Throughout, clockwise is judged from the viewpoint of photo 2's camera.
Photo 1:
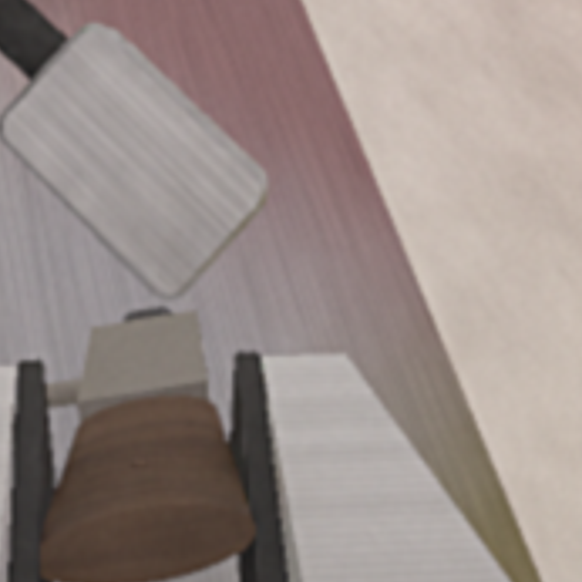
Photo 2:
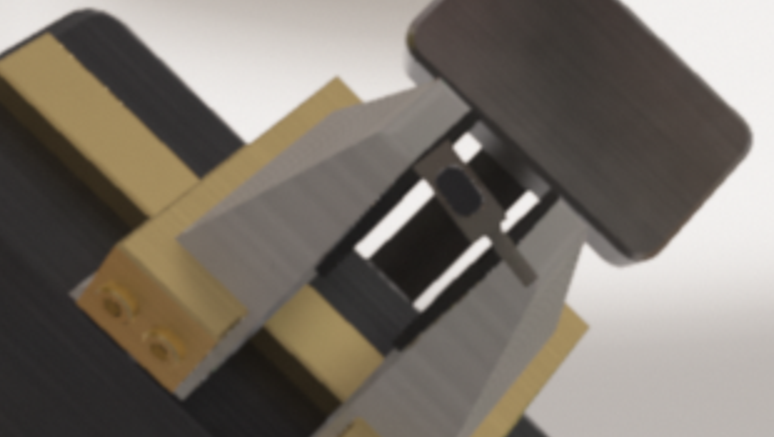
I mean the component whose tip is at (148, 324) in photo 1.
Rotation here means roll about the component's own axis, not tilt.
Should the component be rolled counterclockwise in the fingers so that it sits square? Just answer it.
yes
